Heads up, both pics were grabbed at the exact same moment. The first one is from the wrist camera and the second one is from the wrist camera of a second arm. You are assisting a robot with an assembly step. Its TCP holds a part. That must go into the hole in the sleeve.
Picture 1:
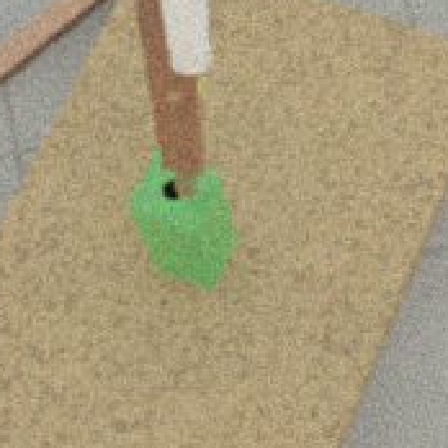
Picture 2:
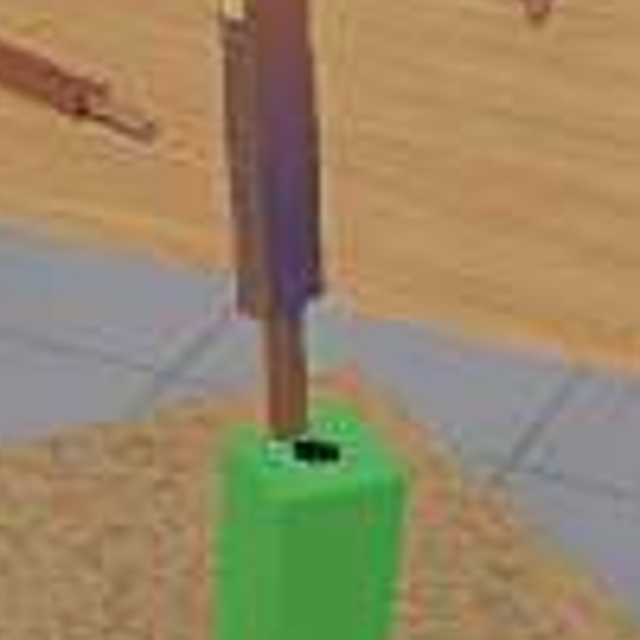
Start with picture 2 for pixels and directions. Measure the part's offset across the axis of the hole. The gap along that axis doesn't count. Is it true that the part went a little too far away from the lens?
No

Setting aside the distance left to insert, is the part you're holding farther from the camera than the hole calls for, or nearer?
Nearer

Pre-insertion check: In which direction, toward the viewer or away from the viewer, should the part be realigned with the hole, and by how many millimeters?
Away from the viewer, 1.5 mm

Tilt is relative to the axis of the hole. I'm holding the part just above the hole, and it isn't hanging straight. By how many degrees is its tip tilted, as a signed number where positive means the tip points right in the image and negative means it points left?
6°

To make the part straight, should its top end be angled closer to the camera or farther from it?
It should be angled farther from the camera.

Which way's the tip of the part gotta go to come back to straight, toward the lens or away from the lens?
Toward

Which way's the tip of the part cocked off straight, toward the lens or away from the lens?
Away

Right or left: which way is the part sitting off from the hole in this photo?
left

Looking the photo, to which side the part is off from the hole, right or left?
Left
